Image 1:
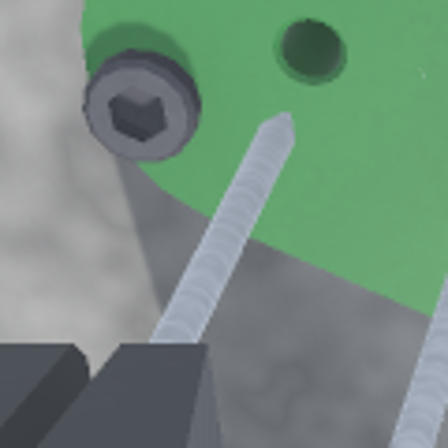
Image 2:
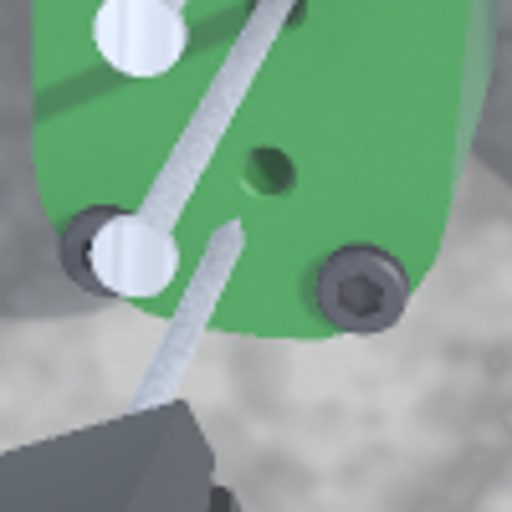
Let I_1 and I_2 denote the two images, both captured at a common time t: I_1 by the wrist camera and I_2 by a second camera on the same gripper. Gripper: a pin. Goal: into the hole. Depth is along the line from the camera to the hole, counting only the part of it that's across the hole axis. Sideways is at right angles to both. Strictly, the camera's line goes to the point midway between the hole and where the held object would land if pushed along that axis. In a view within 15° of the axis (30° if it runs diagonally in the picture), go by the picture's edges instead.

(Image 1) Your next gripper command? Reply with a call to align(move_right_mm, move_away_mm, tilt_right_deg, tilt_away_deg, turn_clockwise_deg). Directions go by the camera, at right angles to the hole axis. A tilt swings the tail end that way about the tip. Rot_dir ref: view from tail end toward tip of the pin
align(-0.4, 0.3, 0, 0, 0)
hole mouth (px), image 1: [310, 50]
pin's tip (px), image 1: [287, 113]
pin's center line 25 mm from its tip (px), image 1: [184, 320]
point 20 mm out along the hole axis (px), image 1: [238, 195]
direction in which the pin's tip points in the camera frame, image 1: [0.01, -0.52, 0.86]
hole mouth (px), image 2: [266, 173]
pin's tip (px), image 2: [237, 220]
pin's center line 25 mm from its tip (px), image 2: [153, 395]
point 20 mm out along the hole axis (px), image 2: [208, 295]
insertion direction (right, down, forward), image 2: [0.00, -0.52, 0.85]
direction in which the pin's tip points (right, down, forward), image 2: [0.00, -0.52, 0.85]
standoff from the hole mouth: 0.009 m
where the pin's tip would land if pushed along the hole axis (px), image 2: [263, 167]
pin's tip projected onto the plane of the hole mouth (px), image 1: [318, 50]
